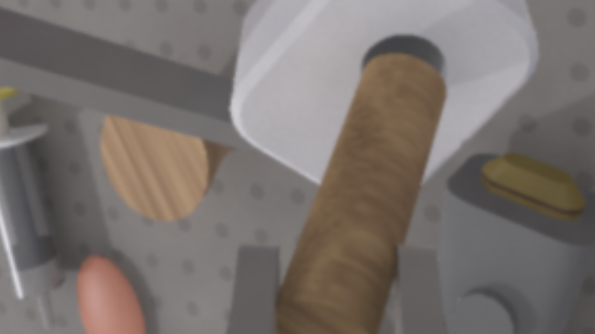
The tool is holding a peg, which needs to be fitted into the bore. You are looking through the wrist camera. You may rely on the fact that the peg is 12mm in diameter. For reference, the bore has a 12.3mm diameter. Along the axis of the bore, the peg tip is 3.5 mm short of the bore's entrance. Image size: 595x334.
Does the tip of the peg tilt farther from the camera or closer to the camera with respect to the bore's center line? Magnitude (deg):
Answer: Closer, 10 degrees
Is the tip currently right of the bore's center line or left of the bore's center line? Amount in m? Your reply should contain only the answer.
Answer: 0.0000 m
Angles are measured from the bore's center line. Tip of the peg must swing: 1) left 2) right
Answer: 1
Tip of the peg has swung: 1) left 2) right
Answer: 2
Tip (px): [404, 85]
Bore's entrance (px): [403, 70]
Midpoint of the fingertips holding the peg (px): [337, 257]
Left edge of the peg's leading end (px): [363, 79]
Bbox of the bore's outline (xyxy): [360, 34, 446, 106]
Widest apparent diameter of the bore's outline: 87 px
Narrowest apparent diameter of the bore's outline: 71 px
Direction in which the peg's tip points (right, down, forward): [0.29, -0.60, 0.74]
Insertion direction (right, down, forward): [0.00, -0.45, 0.89]
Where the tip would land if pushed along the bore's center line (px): [403, 70]
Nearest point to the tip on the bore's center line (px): [404, 85]
